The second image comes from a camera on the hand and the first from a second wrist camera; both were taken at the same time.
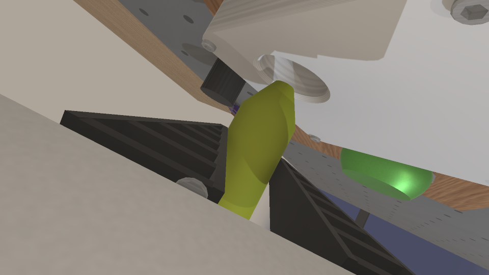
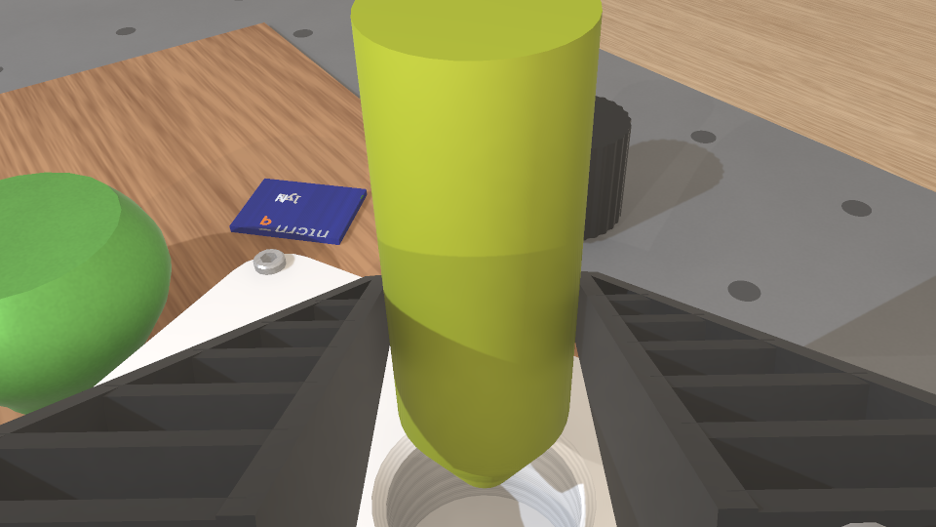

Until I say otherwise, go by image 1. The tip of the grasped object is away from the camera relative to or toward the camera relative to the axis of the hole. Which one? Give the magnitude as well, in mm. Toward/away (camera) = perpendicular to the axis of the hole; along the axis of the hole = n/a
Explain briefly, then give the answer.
Image 1: leading end at [284, 86], hole at [290, 81]
Image 2: leading end at [484, 464], hole at [483, 493]
Let g be the gap along the axis, d the offset away from image 1's camera, and s the offset to the right in image 1
s ≈ -1.1 mm
In image 1 it looks 2.8 mm out along the axis: 0.93 g + 0.38 d = 2.8
In image 2 it looks 4.3 mm out along the axis: 0.57 g + 0.81 d - 0.15 s = 4.3
Solving: g = 1.3 mm, d = 4.2 mm
Answer: away, 4.2 mm
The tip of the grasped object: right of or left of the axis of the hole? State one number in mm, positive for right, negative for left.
-1.1
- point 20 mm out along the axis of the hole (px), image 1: [267, 124]
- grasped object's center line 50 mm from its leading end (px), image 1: [226, 195]
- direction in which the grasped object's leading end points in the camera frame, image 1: [0.47, -0.88, 0.12]
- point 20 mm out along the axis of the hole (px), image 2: [481, 404]
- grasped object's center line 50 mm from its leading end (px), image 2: [479, 191]
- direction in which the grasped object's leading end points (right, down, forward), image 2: [0.02, 0.77, 0.64]
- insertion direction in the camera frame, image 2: [0.02, 0.77, 0.64]
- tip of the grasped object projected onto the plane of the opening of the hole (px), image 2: [484, 469]
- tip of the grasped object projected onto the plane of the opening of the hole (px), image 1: [285, 83]
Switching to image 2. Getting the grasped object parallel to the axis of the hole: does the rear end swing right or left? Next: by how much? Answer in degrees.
0°
